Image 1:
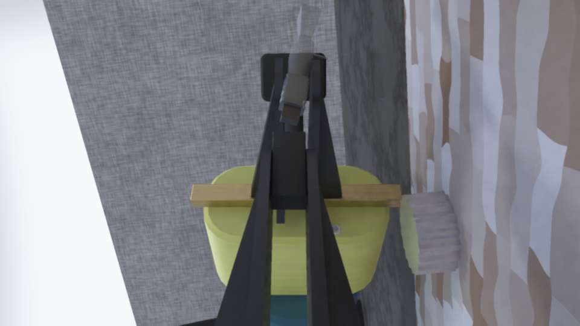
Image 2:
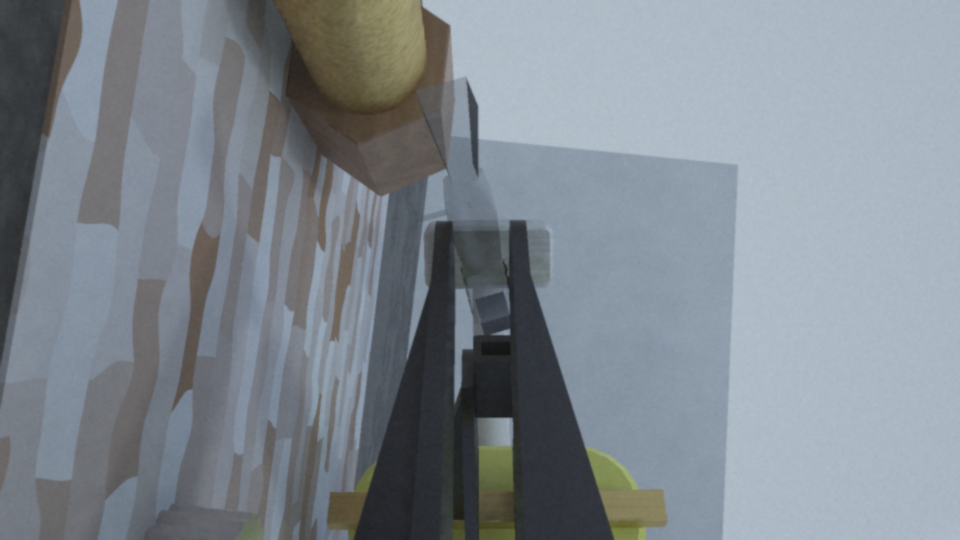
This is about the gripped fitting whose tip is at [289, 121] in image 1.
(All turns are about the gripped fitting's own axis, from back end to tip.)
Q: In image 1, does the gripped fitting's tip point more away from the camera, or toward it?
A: toward
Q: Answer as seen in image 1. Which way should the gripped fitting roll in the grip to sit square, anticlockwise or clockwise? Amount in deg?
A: 13.6° anticlockwise
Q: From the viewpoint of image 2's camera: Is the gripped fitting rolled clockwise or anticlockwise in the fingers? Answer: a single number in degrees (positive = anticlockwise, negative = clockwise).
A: +13.6
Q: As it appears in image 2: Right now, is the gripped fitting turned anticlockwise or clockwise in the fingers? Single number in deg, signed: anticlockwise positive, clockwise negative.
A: +13.6
